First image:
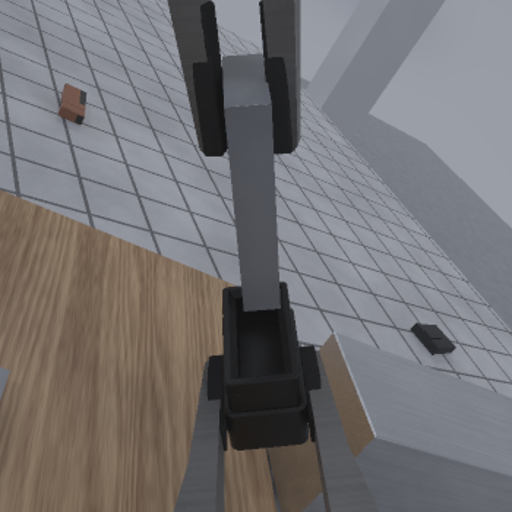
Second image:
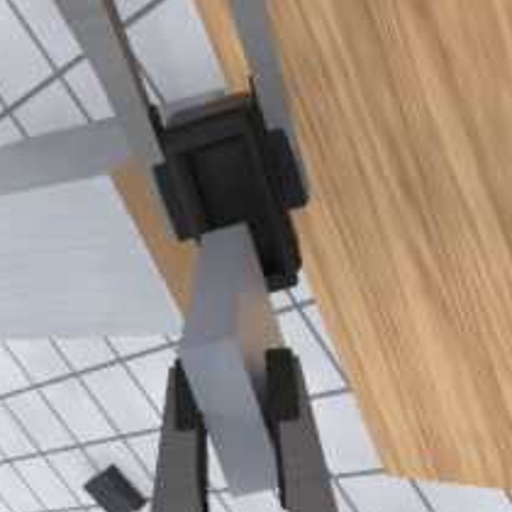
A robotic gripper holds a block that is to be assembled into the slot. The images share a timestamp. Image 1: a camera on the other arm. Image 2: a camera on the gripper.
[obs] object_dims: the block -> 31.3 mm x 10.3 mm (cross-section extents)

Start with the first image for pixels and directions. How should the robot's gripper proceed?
Shift the block 2.2 mm to the left and 14.7 mm toward the viewer. Then guide it straight in.
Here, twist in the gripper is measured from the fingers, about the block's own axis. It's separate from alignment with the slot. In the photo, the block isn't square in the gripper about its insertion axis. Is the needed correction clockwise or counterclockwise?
Clockwise
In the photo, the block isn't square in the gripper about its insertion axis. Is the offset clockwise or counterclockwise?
Counterclockwise
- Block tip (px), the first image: (259, 275)
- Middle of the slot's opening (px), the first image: (257, 328)
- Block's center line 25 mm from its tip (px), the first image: (253, 203)
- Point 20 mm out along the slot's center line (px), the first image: (251, 274)
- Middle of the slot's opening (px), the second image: (233, 218)
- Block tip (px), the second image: (244, 289)
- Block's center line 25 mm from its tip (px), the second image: (240, 337)
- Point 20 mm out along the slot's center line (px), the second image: (232, 249)
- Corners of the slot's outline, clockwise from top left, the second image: (184, 158), (238, 142), (280, 275), (228, 290)
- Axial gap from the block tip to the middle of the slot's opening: 7.6 mm
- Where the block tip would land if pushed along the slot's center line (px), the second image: (244, 277)
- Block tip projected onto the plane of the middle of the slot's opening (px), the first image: (261, 295)
